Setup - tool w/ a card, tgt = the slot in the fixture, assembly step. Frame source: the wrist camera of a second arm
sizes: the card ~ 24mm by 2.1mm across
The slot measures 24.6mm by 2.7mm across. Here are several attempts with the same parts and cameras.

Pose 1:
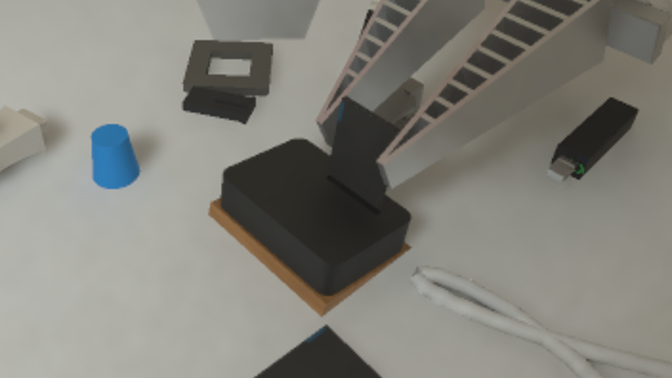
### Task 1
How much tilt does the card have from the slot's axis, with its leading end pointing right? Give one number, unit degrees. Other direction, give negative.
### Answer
0

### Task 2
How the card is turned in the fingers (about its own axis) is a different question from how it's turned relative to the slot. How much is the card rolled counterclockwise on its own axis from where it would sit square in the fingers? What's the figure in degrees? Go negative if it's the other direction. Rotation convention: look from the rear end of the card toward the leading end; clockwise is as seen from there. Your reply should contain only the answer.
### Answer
0
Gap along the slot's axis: 2.3 mm

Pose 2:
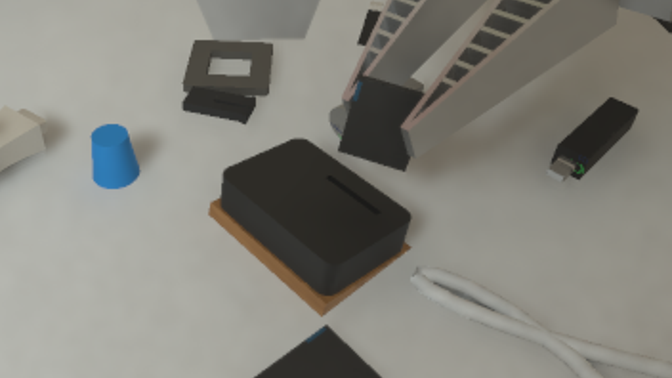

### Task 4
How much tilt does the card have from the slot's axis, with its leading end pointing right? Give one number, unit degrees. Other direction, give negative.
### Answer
-4

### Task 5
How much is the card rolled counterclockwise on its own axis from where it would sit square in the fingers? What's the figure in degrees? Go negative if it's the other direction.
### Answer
30
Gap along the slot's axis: 12.6 mm

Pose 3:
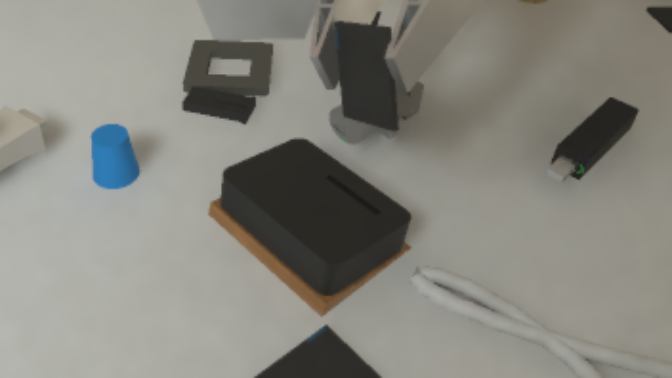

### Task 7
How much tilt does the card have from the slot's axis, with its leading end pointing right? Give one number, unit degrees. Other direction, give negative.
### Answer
17

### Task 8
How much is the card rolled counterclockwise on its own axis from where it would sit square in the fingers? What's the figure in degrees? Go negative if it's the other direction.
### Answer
-24
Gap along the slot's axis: 32.1 mm
